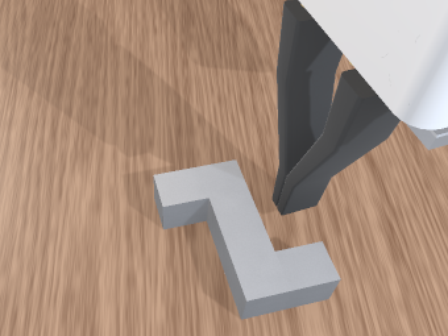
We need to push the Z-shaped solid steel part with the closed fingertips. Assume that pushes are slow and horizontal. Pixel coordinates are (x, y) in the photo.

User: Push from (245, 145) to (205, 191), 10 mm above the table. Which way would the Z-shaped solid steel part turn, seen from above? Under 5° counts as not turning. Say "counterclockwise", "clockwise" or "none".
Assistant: counterclockwise
